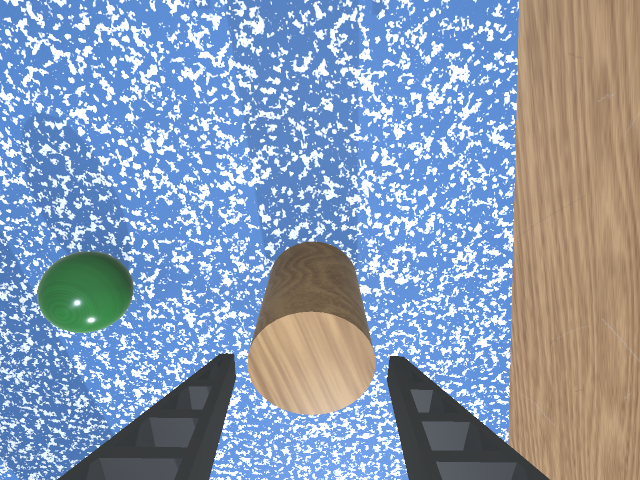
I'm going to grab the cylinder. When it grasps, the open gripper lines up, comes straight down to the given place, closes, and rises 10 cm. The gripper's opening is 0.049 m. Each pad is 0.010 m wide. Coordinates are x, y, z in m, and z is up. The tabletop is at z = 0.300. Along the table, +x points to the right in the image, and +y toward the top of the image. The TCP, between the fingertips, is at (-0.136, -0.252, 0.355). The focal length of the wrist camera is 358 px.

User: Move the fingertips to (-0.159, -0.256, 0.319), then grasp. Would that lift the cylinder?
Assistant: No

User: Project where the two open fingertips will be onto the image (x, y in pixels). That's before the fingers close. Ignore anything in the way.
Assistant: (198, 313) and (315, 315)
